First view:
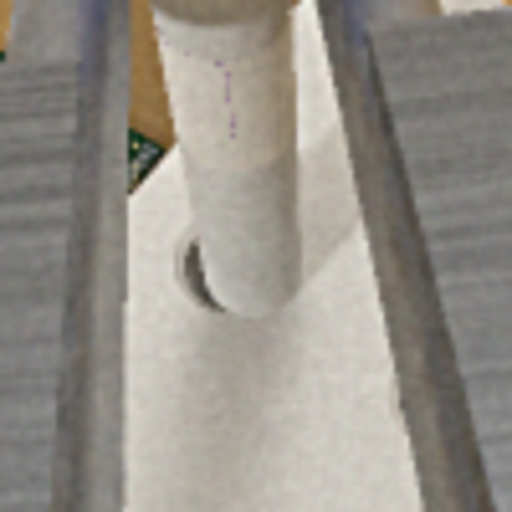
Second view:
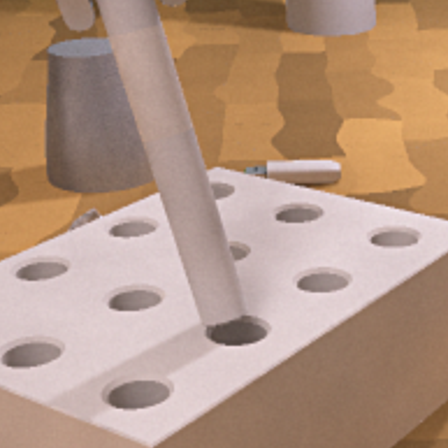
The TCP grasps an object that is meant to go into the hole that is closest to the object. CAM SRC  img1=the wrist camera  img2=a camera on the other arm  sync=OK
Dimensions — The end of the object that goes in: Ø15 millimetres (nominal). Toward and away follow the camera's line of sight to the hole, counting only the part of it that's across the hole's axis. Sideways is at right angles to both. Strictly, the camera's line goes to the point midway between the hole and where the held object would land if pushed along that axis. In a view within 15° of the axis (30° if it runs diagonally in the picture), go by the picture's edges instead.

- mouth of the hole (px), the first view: [234, 254]
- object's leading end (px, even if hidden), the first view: [253, 273]
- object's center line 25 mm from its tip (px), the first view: [246, 212]
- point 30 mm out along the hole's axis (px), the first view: [180, 153]
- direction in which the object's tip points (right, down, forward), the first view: [0.10, 0.56, 0.82]
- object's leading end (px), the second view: [225, 318]
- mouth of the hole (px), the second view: [238, 330]
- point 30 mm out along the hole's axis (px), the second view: [229, 237]
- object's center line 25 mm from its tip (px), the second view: [201, 240]
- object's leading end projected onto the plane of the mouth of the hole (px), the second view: [226, 323]
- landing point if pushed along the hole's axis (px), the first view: [256, 278]

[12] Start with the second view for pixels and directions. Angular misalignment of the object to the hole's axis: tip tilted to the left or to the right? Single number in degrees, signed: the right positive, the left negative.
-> 11

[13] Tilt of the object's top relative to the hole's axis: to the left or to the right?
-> left

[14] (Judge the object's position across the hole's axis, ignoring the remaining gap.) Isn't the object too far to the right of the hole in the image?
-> No

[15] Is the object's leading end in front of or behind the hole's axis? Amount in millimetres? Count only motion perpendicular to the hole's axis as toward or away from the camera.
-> behind, 5 mm

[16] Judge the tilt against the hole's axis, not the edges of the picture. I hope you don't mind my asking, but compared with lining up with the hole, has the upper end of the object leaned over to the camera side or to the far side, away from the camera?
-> Far side
